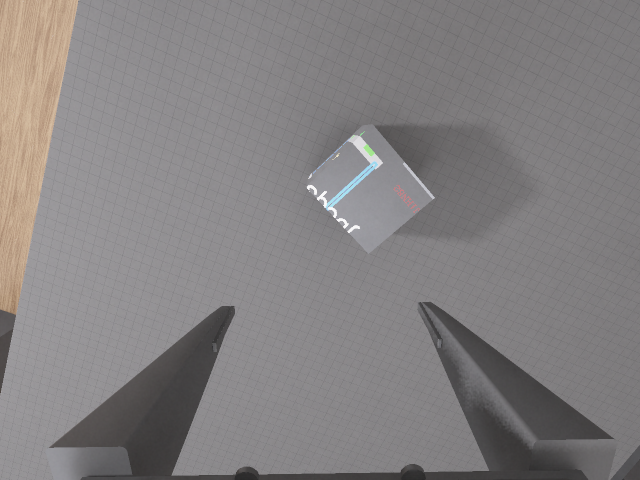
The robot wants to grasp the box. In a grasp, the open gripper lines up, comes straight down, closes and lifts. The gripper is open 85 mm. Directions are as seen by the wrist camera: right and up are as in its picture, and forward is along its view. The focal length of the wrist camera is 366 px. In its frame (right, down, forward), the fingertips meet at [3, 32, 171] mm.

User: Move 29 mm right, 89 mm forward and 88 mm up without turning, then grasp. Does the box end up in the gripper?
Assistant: No
